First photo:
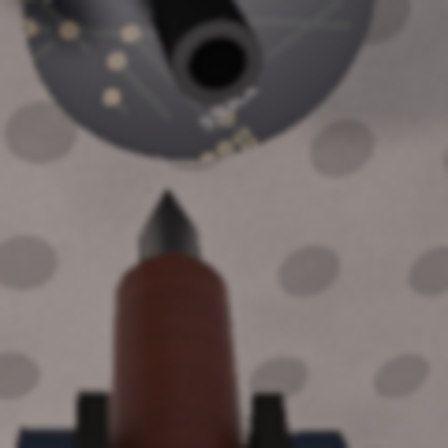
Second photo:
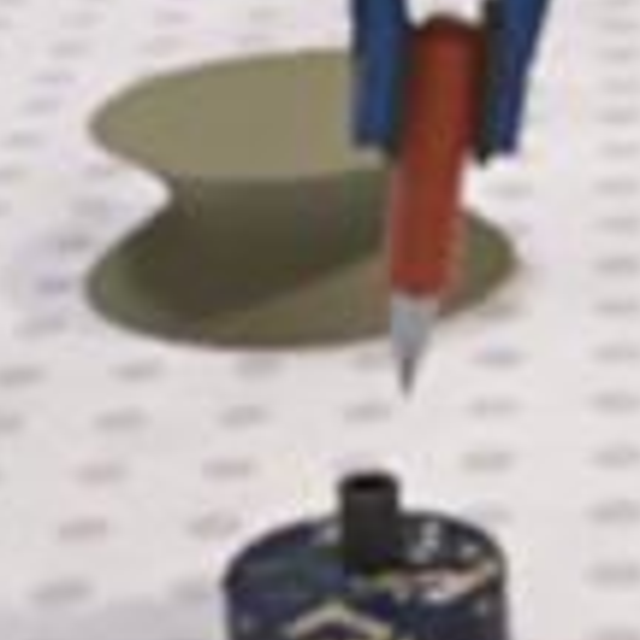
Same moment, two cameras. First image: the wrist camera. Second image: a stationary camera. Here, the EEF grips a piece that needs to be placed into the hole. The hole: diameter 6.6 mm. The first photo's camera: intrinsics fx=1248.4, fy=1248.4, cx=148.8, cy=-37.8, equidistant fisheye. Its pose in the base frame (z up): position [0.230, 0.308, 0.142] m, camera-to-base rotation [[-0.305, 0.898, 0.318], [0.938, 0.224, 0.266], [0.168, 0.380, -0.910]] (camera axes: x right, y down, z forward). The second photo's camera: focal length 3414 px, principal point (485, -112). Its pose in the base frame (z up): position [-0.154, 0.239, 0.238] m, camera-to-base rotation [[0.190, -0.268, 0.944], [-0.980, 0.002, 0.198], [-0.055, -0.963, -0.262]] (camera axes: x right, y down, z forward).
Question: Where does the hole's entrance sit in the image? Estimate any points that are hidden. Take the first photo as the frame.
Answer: (217, 63)
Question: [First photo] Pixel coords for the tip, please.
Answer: (167, 192)
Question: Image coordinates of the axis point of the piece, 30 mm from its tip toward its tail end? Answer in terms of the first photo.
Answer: (174, 379)
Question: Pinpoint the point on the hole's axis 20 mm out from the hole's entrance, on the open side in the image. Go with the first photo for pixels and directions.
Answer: (264, 162)
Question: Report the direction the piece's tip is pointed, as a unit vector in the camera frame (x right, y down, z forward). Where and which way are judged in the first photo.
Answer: [-0.01, -0.35, 0.94]
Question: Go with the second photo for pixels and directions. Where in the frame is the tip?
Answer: (404, 398)
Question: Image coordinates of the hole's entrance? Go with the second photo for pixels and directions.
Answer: (367, 483)
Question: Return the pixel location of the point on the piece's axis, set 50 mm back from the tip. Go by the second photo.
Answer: (441, 77)
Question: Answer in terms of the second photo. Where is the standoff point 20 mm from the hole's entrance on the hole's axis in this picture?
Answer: (358, 354)
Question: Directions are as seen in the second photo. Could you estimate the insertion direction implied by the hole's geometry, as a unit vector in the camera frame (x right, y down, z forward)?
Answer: [0.06, 0.96, 0.26]
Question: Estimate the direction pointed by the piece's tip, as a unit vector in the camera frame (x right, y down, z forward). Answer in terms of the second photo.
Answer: [-0.11, 0.95, 0.28]
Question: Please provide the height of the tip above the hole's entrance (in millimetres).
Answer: 8.3 mm
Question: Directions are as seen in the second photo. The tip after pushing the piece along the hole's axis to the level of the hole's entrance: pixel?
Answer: (408, 450)
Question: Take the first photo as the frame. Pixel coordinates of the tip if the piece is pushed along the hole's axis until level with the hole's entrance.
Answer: (153, 151)
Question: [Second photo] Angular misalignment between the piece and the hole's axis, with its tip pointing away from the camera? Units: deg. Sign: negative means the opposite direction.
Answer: 2
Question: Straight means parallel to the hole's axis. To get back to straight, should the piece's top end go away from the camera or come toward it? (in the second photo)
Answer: Away
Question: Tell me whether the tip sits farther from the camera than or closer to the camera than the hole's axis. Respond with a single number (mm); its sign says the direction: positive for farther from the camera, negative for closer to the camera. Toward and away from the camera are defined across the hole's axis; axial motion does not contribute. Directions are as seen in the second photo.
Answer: 10.4
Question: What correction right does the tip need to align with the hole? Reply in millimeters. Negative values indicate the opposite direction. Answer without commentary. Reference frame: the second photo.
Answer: -6.1
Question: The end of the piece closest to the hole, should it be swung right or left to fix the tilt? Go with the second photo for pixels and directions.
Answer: It should be swung right.
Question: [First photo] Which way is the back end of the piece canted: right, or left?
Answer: It's canted left.
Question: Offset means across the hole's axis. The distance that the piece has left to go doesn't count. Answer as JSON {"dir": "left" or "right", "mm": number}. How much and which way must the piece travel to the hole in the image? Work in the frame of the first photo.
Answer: {"dir": "right", "mm": 9.8}
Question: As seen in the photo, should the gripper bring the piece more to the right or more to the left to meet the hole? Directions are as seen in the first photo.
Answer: It should bring it more to the right.
